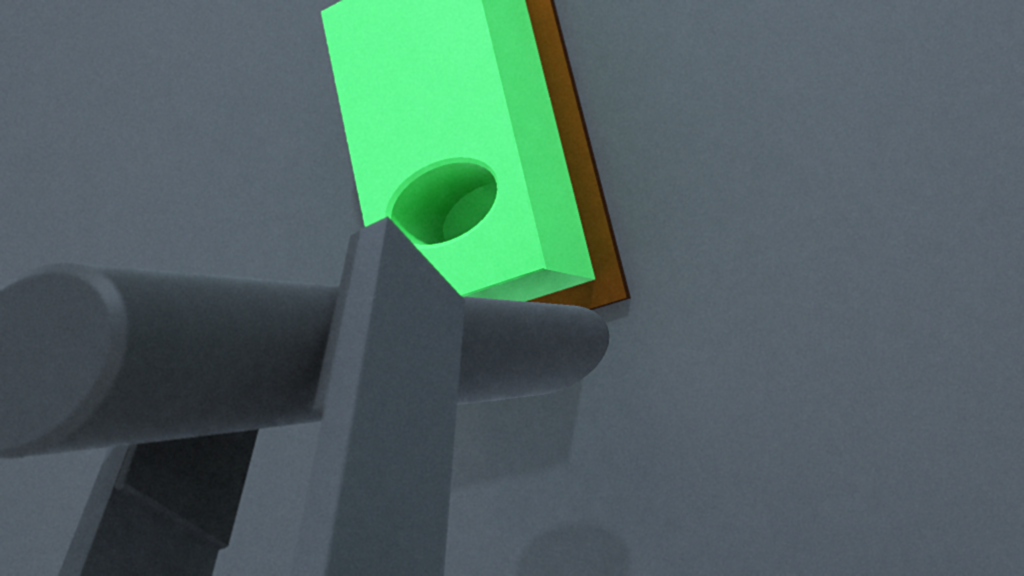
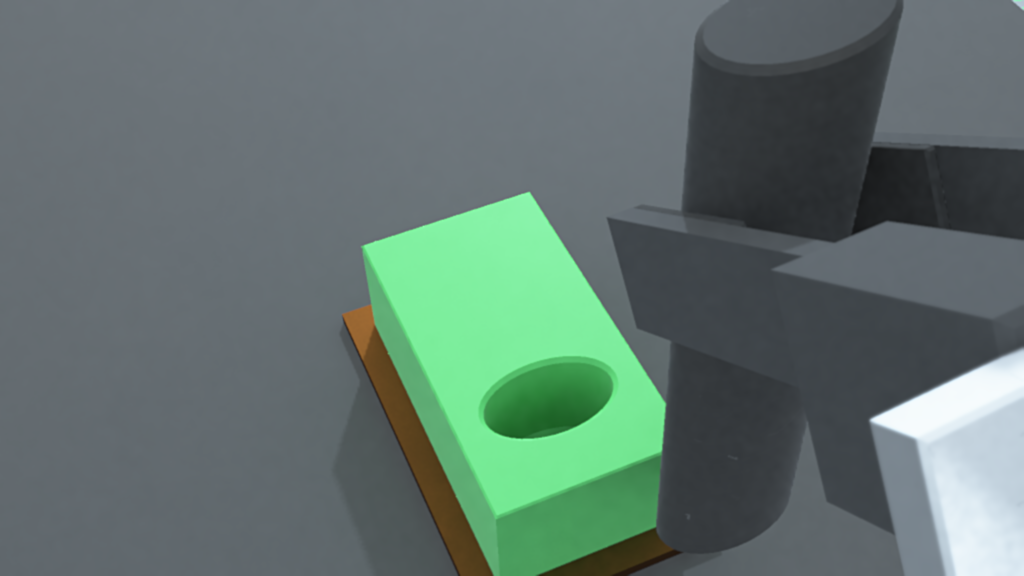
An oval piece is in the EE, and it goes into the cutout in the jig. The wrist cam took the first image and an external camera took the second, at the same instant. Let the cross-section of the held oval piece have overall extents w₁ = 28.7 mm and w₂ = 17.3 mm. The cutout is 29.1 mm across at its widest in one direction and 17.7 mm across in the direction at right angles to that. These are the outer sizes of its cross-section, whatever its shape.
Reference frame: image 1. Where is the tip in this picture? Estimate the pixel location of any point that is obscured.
(549, 350)
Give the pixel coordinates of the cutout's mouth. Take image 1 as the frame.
(440, 203)
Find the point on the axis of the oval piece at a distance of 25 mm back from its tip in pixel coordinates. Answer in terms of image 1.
(491, 352)
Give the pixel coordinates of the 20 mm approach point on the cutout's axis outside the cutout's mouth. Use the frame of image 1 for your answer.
(390, 189)
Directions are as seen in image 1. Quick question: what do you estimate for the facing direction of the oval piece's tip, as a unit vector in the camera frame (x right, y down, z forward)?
[0.47, 0.05, 0.88]
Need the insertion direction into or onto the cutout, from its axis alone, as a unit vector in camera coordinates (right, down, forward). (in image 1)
[0.45, 0.07, 0.89]
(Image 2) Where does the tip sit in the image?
(723, 508)
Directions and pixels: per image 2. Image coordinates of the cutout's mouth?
(548, 396)
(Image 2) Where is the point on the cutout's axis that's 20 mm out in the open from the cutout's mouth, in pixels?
(548, 336)
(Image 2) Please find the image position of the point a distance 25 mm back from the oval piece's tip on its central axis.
(734, 435)
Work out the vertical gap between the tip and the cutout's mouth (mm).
1.9 mm
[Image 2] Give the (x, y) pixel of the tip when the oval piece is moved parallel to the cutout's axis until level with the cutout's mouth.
(722, 513)
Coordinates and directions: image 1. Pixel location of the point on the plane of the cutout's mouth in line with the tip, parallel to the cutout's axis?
(553, 350)
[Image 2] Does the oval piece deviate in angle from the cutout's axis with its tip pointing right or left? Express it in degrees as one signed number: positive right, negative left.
1
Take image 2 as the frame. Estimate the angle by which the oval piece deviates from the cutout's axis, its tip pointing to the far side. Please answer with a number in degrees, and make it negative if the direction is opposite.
1
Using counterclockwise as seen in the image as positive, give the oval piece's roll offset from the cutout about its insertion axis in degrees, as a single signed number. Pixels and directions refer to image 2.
4
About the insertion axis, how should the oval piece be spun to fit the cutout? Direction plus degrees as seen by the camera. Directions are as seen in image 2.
CW 4°
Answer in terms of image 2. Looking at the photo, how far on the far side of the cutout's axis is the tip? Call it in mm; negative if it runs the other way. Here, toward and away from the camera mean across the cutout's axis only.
-24.5
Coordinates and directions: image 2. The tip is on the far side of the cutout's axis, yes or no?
No
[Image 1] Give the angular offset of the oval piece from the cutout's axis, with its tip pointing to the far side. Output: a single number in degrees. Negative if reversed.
-1
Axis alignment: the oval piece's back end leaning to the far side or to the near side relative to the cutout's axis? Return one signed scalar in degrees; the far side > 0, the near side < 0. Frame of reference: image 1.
1
